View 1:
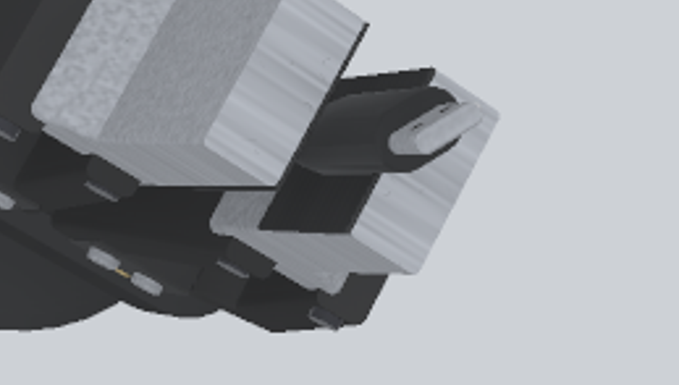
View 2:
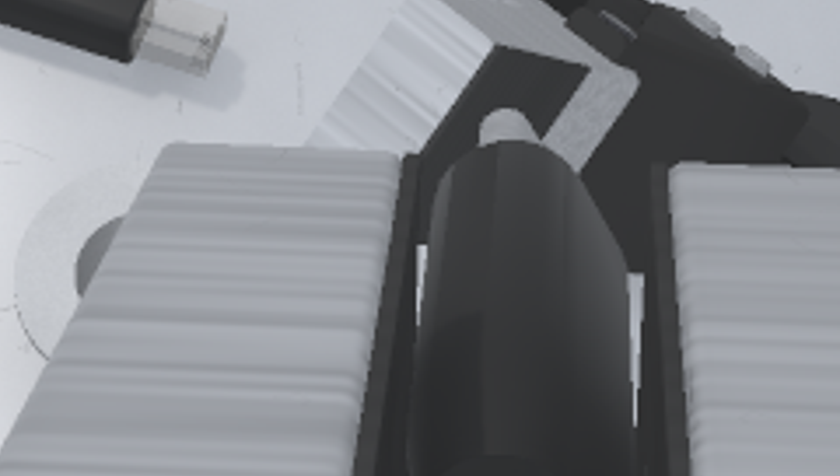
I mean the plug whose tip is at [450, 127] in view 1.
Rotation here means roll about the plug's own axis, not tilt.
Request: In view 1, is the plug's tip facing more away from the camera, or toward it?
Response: toward
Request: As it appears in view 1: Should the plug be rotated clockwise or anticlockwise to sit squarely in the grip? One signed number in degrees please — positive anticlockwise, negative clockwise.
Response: 30
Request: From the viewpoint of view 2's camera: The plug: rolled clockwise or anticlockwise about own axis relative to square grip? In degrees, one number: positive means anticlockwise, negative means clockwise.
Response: 30
